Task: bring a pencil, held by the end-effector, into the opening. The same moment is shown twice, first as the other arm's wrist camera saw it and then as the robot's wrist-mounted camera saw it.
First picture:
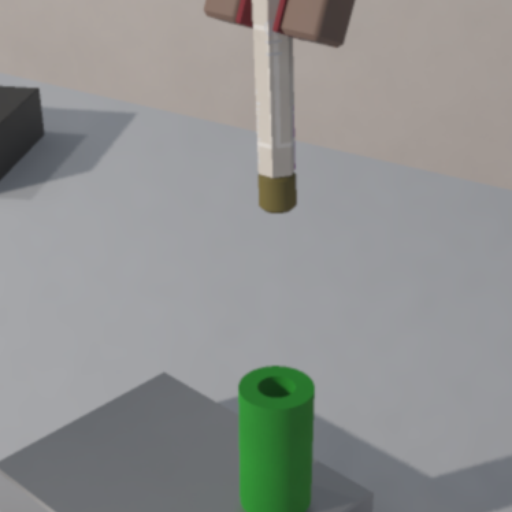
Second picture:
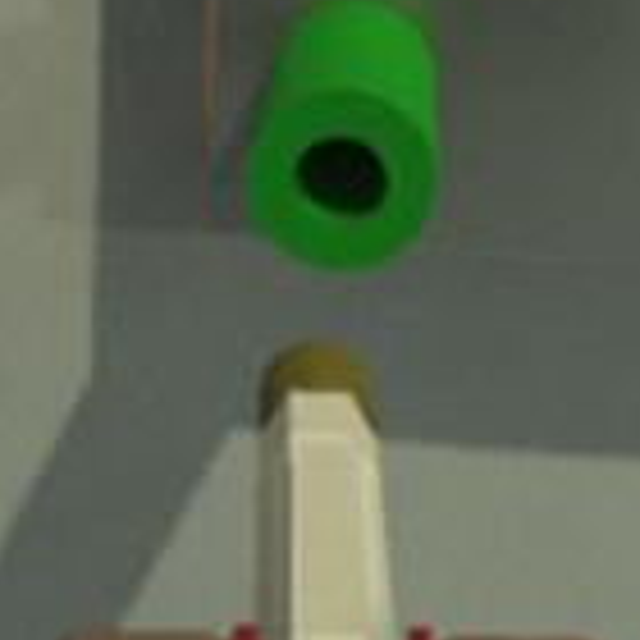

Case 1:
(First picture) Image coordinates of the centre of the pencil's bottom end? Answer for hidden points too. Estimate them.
(278, 208)

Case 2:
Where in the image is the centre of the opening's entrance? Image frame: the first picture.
(276, 386)

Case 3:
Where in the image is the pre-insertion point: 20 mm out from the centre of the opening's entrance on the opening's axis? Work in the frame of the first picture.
(277, 319)

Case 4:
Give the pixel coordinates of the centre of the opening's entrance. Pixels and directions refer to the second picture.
(340, 181)

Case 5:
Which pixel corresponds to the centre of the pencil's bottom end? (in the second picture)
(315, 385)

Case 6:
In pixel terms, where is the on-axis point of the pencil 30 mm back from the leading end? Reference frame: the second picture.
(322, 590)

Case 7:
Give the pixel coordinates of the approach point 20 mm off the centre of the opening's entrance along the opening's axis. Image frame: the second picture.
(331, 250)

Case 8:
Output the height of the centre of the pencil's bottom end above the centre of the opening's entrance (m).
0.050 m

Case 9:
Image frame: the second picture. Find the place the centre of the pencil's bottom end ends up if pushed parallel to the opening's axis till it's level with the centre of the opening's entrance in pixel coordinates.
(340, 182)

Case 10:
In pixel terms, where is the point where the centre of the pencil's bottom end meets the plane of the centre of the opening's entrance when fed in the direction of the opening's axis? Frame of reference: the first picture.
(276, 386)

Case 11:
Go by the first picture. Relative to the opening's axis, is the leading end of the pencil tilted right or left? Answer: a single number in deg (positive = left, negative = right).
-2

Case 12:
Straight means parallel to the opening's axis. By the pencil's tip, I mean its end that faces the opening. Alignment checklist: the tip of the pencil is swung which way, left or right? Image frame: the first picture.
right

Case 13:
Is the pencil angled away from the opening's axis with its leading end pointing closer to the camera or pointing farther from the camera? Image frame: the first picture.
Closer

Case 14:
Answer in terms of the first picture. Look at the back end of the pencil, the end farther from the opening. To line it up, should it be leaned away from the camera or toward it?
Toward it
